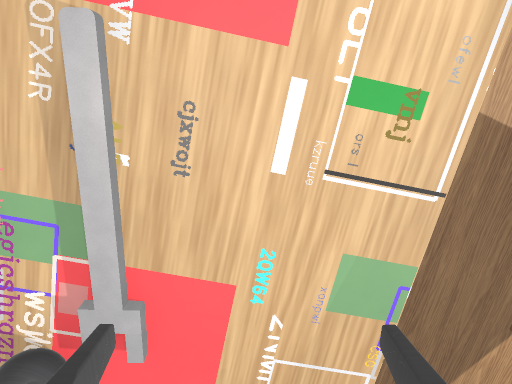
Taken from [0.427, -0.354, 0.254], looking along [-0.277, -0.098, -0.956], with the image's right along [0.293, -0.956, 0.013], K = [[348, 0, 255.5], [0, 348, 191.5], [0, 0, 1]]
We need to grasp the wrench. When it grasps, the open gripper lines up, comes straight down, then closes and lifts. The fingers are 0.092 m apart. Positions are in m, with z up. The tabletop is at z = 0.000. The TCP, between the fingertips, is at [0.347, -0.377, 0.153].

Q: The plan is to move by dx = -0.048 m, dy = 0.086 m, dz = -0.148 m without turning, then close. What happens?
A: It's held firmly, and lifts cleanly.
